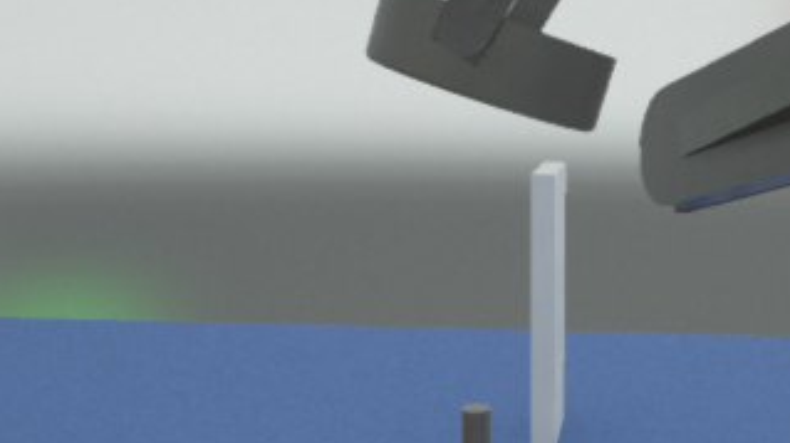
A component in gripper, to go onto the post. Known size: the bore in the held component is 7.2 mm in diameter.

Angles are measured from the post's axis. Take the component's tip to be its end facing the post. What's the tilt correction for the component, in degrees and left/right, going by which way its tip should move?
17° right

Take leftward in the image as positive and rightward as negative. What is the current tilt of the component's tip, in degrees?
17°

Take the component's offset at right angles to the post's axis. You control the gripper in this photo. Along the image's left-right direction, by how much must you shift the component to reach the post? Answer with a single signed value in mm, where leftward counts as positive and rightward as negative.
+2 mm
